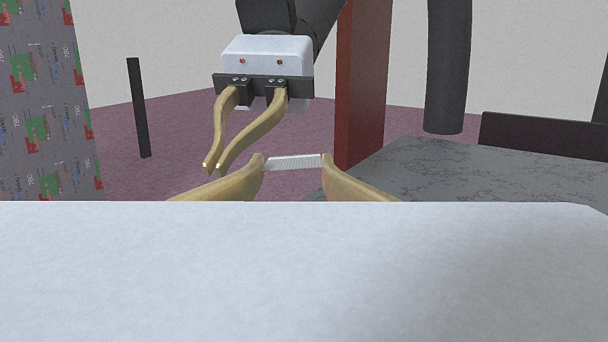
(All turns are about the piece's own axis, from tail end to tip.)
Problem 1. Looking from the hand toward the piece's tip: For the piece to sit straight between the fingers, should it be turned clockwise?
Yes
